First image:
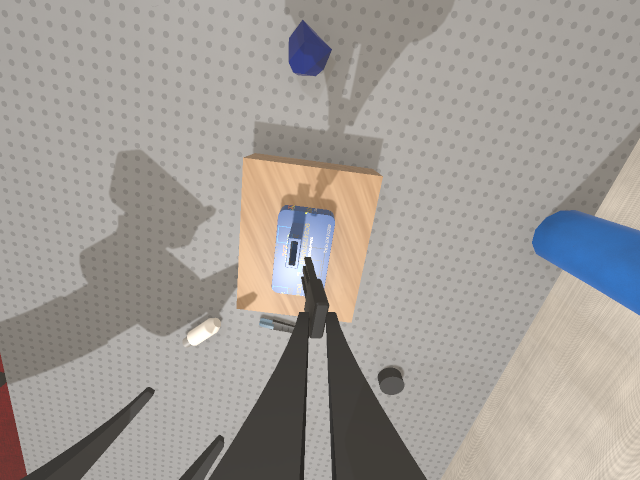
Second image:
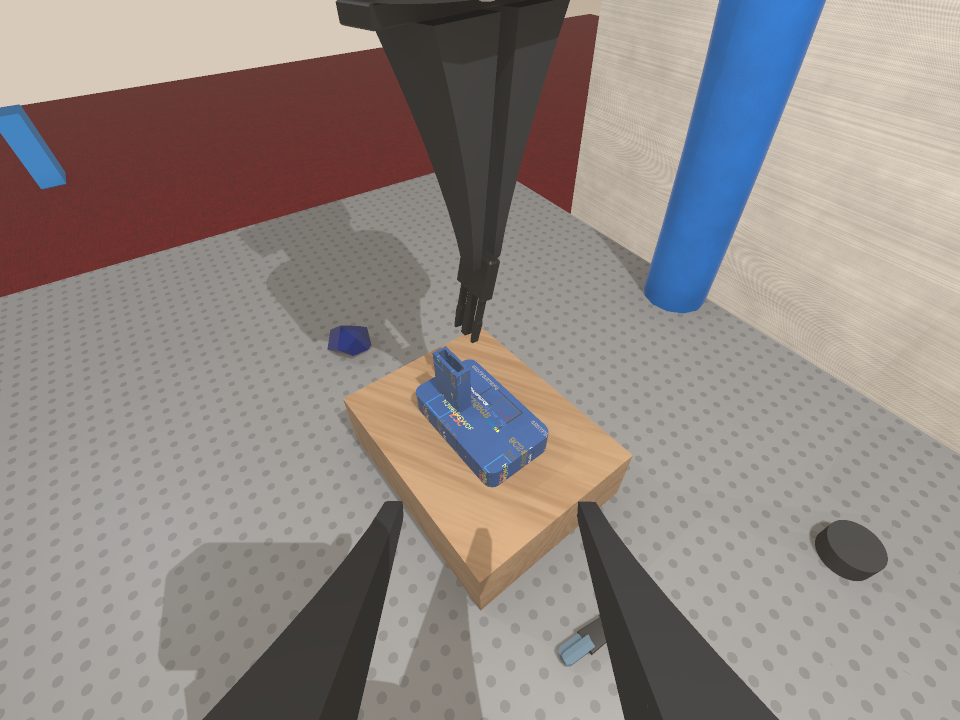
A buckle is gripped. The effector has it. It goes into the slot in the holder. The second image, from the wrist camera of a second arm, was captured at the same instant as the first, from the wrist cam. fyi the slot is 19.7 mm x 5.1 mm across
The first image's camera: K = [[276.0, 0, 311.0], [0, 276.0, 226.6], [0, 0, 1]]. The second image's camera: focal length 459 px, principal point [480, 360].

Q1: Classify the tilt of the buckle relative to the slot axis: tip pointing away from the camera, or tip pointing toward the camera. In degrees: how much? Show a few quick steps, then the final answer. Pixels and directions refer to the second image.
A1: Tip at [465, 333]
30 mm back along its center line: [474, 287]
If it were straight, that would be at [464, 289]
The difference has a component of 2.1 px away from the camera
At about 1.2 px/mm, that's 2.1 / 1.2 = 1.8 mm
Its tail end leans asin(1.8 / 30) = 3° that way, so its tip points toward the camera
So: 3° toward

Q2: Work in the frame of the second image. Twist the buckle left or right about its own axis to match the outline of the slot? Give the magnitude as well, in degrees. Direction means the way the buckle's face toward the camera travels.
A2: 1° right

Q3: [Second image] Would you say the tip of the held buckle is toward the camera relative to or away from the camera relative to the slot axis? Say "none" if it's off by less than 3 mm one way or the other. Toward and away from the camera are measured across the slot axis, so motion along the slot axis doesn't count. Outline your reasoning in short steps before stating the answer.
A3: The second image: tip at [465, 333], slot at [451, 360]
The first image: tip at [305, 267], slot at [293, 253]
Let g be the gap along the axis, d the offset away from the second image's camera, and s the offset to the right in the second image
s ≈ 9.4 mm
In the second image it looks 14.5 mm out along the axis: 0.69 g + 0.72 d - 0.02 s = 14.5
In the first image it looks 7.9 mm out along the axis: 0.43 g - 0.78 d + 0.45 s = 7.9
Solving: g = 16.6 mm, d = 4.5 mm
So: Away

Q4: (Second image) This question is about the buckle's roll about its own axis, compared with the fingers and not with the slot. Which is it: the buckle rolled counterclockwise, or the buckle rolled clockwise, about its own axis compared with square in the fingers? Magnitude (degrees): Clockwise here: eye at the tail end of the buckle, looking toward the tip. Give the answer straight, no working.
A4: 9° clockwise

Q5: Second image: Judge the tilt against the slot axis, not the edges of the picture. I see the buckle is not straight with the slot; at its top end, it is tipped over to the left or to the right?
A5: It is tipped to the right.

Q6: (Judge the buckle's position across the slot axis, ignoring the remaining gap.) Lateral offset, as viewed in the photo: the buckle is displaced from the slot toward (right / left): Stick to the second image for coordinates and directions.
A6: Right

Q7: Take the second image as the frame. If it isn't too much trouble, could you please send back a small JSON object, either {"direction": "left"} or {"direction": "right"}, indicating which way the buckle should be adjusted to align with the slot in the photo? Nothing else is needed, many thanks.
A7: {"direction": "left"}

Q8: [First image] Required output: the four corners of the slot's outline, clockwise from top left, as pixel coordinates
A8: [291, 240], [298, 241], [295, 265], [288, 265]

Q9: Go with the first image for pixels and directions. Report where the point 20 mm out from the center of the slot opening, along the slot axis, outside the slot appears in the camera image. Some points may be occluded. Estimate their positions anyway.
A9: [290, 266]

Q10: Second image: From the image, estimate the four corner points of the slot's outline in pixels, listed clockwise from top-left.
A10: [437, 352], [444, 349], [464, 368], [457, 372]

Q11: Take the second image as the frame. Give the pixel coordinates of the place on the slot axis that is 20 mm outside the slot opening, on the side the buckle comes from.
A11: [449, 335]

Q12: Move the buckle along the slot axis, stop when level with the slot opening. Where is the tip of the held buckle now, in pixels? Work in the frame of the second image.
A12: [466, 354]

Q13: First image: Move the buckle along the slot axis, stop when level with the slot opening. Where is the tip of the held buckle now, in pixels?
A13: [306, 257]
